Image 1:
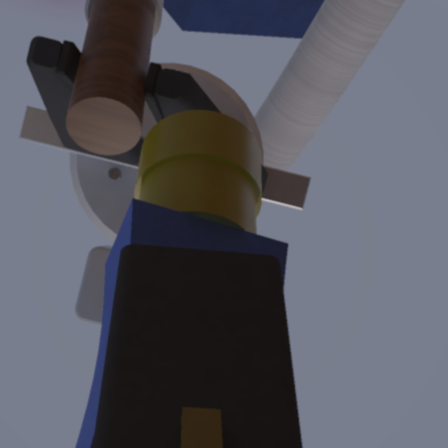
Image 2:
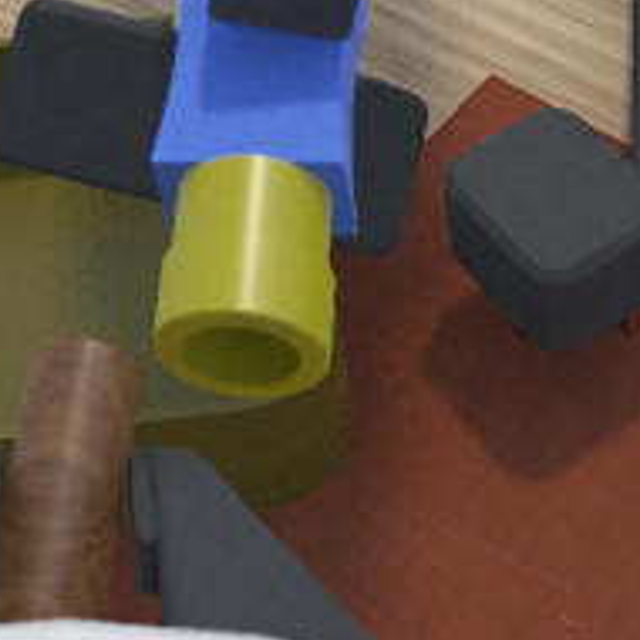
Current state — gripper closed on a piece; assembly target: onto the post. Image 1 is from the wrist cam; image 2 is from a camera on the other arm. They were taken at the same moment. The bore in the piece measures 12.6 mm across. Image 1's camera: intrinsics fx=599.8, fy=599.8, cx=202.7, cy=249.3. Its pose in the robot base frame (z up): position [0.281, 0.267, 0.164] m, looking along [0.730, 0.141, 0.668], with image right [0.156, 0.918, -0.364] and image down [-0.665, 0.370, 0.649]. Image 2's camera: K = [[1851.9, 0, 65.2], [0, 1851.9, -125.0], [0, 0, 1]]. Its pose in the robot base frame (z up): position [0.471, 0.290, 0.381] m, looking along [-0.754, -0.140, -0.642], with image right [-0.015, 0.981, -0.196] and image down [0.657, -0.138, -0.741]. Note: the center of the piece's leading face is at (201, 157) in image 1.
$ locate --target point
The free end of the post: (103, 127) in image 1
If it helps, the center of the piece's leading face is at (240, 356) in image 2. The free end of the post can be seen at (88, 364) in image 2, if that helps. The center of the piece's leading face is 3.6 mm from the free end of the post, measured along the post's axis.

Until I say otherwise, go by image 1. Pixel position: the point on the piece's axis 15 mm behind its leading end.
(195, 229)

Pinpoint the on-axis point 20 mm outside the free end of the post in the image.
(86, 226)

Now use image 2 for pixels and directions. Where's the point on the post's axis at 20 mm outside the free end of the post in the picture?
(119, 198)

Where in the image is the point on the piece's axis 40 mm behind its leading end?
(268, 49)

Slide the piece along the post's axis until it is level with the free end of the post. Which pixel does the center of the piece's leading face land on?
(236, 388)

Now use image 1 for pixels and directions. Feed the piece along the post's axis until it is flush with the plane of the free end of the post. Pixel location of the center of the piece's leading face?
(201, 141)

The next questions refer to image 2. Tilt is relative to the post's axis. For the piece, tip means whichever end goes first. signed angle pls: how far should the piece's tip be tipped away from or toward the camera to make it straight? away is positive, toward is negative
+2°

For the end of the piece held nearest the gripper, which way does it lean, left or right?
left

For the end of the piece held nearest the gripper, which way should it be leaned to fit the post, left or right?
right

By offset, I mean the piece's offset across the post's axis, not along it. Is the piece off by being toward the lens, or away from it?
Toward the lens, 1 mm.

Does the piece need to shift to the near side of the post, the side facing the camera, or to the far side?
far

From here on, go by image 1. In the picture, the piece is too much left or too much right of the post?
Too much right

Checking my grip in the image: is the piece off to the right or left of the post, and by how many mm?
Right, 15 mm

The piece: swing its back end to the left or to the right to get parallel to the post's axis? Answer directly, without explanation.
right

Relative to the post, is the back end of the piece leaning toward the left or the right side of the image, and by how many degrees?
Toward the left side, 2 degrees
